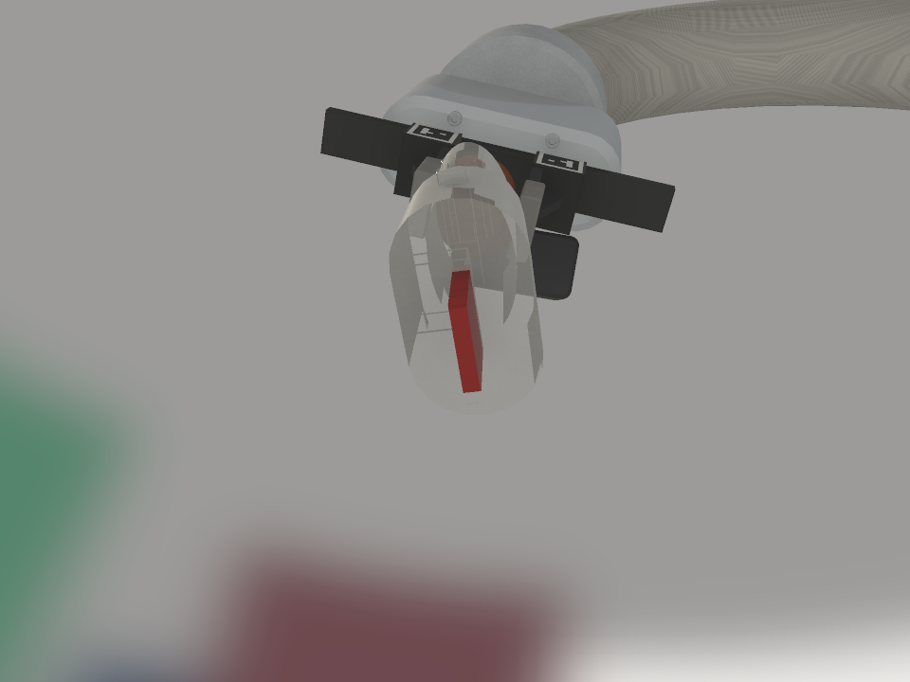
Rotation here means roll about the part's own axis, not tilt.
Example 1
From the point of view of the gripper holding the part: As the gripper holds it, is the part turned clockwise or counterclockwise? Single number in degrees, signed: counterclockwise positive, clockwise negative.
-19
